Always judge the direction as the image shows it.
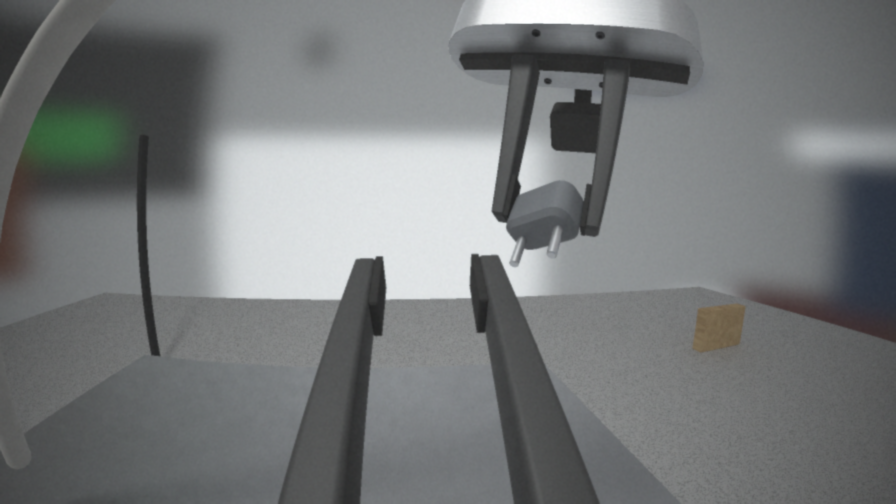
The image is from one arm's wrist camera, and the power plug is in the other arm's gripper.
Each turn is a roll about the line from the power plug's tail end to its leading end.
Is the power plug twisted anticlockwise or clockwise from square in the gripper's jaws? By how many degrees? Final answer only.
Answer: 31 deg anticlockwise

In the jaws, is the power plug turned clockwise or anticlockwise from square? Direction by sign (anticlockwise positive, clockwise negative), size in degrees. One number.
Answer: 31
